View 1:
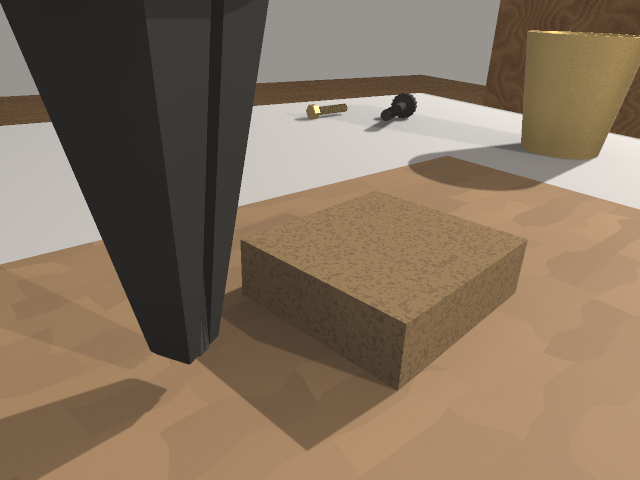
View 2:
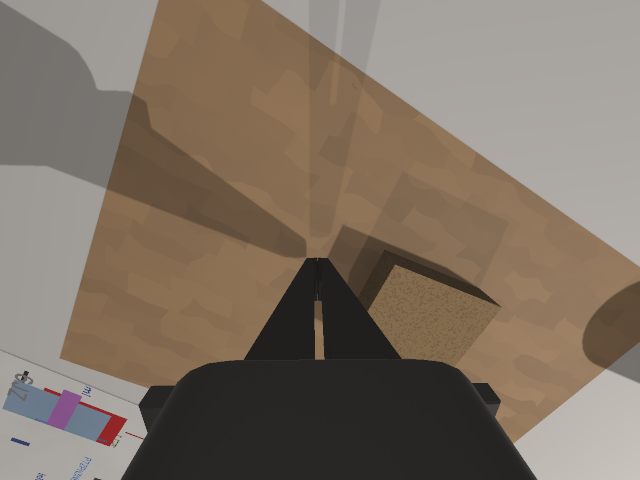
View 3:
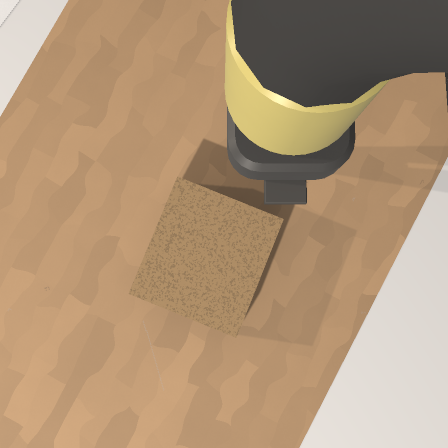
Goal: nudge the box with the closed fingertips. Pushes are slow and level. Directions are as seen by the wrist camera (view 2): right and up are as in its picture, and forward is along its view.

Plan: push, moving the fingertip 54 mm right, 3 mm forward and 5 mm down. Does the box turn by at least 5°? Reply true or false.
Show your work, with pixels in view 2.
The push goes from (317, 266) to (402, 273).
In view 2, it goes mostly right.
The center of mass is at (413, 319).
The push's line passes above the center of mass.
Pushing right, above the center of mass, turns it clockwise.
Answer: true

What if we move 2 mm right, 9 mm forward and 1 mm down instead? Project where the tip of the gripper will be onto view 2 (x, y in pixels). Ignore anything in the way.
(320, 266)

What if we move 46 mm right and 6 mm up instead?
(391, 257)

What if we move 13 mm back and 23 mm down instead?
(316, 309)

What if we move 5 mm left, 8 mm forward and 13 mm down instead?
(309, 285)
